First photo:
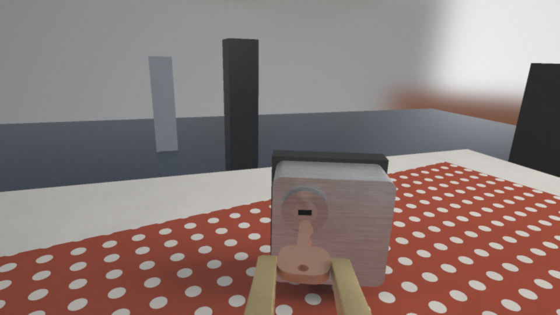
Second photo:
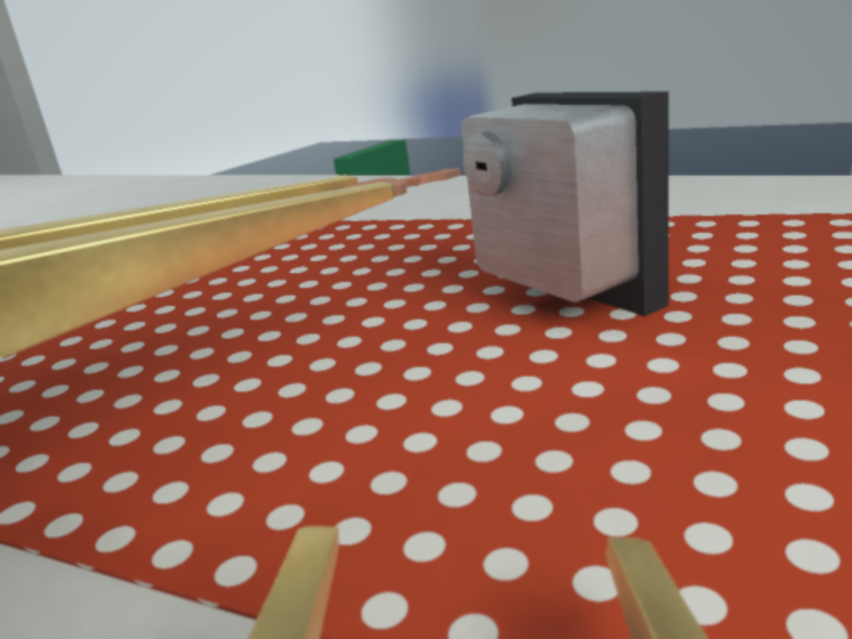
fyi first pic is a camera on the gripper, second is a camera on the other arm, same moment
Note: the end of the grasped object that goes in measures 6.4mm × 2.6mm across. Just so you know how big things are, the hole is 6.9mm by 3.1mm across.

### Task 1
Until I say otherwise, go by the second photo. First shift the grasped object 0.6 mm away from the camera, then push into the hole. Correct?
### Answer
No. Swing the grasped object's rear end 2° down in the image and 3° towards the camera, pivoting on its tip. Then make that move, and slide it straight in.
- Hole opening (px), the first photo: (304, 212)
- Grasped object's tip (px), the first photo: (306, 222)
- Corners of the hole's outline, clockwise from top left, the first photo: (298, 209), (311, 210), (311, 215), (297, 215)
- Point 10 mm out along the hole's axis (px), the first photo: (305, 222)
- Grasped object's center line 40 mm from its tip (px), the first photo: (302, 273)
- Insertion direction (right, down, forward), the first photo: [0.05, -0.29, 0.96]
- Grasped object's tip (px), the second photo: (458, 172)
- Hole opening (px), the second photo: (481, 166)
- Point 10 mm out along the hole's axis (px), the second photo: (459, 171)
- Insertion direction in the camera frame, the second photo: [0.84, -0.31, 0.45]
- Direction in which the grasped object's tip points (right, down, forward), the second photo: [0.87, -0.27, 0.41]
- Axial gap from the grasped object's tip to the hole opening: 10.6 mm
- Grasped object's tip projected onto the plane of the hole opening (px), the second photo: (482, 165)
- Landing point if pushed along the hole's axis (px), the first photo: (306, 212)
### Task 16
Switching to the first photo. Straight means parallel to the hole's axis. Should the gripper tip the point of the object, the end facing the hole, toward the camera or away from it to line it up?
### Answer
Toward the camera
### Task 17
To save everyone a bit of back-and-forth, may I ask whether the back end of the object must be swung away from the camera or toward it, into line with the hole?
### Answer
Away
